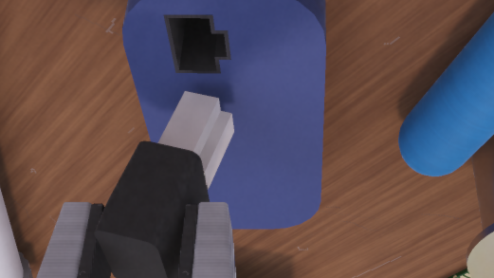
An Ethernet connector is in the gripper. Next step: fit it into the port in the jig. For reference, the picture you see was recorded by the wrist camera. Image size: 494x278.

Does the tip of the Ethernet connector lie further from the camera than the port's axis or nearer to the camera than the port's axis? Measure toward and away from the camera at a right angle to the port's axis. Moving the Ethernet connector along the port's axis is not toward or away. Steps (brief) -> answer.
Tip at (206, 115), port at (193, 45)
Gap along the axis ≈ 4.0 mm
Pushed straight in, it lands at (207, 100)
Its miss has a component of 52.1 px further from the camera
Scale that way ≈ 3.92 px/mm
Offset = 52.1 / 3.92 = 13.3 mm
Answer: Further

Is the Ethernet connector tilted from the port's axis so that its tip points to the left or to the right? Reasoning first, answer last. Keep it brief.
Tip at (206, 115)
30 mm back along its center line: (144, 242)
If it were straight, that would be at (192, 249)
The difference has a component of 48.5 px to the left
At about 6.07 px/mm, that's 48.5 / 6.07 = 8.0 mm
Its tail end leans asin(8.0 / 30) = 15° that way, so its tip points to the right
Answer: Right
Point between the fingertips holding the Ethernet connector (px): (150, 218)
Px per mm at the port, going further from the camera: 4.3
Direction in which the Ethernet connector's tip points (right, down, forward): [0.27, -0.81, 0.52]
